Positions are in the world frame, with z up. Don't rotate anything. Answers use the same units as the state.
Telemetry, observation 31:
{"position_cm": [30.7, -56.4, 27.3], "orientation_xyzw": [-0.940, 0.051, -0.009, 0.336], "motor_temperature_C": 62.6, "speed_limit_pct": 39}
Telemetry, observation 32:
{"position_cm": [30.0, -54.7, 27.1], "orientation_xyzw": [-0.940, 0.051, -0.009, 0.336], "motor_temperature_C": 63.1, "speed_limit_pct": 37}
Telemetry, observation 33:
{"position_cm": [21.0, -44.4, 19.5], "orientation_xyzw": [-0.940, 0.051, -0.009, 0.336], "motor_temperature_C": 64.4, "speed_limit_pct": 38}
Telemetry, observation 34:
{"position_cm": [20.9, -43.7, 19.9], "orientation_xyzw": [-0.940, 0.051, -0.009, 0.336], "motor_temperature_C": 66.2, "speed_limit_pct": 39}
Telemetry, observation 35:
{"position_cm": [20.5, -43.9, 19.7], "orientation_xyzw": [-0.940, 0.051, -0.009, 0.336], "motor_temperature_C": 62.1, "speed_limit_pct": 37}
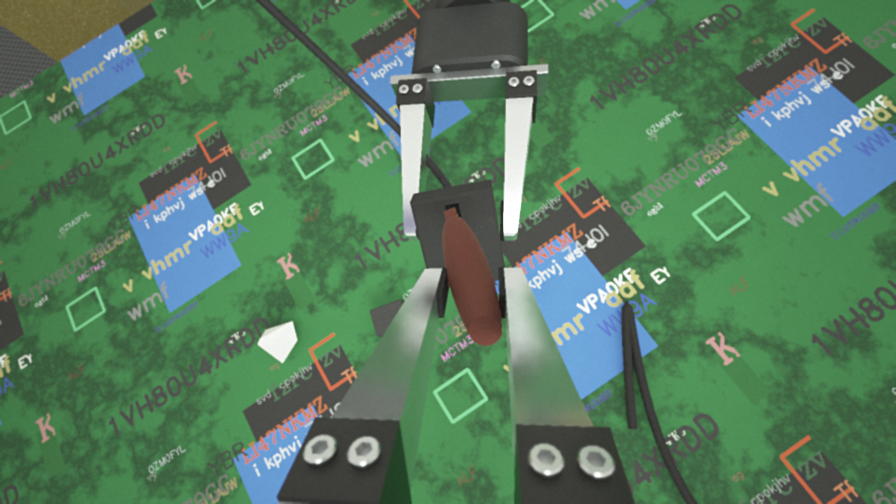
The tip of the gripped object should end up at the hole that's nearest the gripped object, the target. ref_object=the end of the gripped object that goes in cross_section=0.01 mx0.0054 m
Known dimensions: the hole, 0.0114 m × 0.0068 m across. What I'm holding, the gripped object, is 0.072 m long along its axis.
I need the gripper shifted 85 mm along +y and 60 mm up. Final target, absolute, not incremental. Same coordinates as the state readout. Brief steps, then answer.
Now at [20.5, -43.9, 19.7]
Move by [0.0, 8.5, 6.0]
x: 20.5 + 0.0 = 20.5
y: -43.9 + 8.5 = -35.4
z: 19.7 + 6.0 = 25.7
Answer: [20.5, -35.4, 25.7]
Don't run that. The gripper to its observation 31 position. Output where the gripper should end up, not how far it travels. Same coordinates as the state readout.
[30.7, -56.4, 27.3]
